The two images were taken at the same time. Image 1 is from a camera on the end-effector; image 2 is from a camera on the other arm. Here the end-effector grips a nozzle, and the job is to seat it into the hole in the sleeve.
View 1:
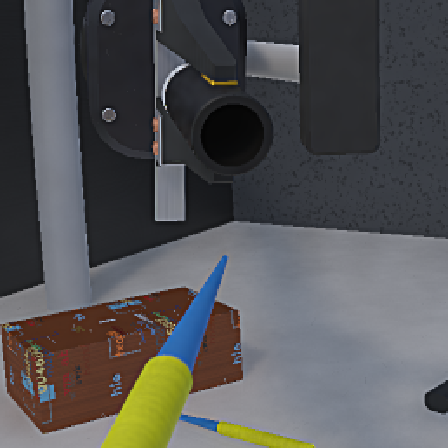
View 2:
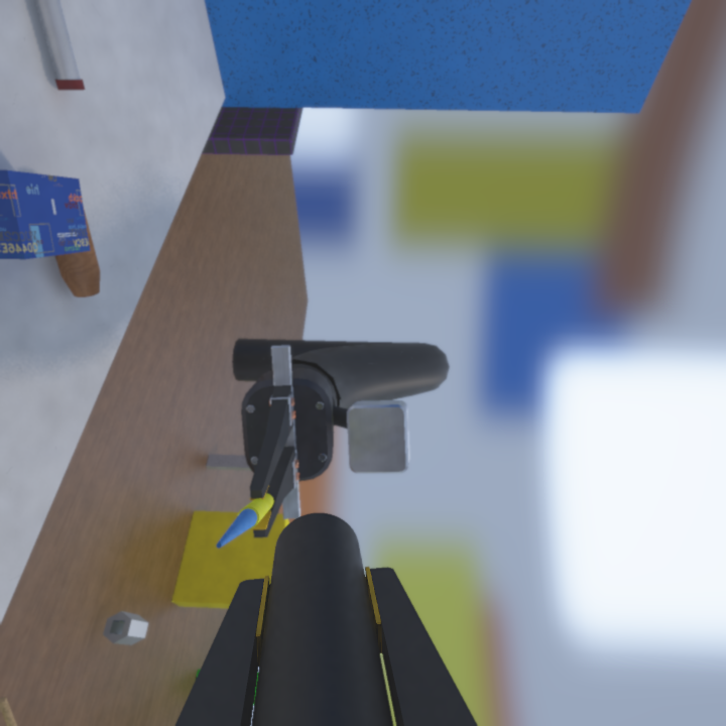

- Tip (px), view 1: (225, 257)
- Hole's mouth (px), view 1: (232, 135)
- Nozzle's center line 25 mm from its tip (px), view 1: (201, 306)
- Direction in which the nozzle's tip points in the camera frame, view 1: [0.23, -0.24, 0.94]
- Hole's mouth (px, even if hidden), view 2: (317, 550)
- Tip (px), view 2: (218, 545)
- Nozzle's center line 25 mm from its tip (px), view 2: (235, 529)
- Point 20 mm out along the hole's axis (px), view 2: (316, 508)
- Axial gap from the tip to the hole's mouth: 0.0115 m
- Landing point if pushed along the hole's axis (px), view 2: (208, 574)
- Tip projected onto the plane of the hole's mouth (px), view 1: (215, 239)

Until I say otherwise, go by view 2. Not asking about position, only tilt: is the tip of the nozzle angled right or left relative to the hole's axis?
Left

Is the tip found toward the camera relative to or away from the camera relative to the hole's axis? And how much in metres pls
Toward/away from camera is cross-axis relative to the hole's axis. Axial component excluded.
0.0083 m away

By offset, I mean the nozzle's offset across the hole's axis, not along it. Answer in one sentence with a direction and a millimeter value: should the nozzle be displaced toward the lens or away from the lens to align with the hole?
It should be displaced 8.3 mm toward the lens.

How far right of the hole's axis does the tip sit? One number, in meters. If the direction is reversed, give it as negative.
-0.0218

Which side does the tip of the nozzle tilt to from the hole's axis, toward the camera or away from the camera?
Toward

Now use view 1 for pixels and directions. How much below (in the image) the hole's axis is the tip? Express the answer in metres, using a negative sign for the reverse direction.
+0.0231

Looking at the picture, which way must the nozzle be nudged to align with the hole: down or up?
Up
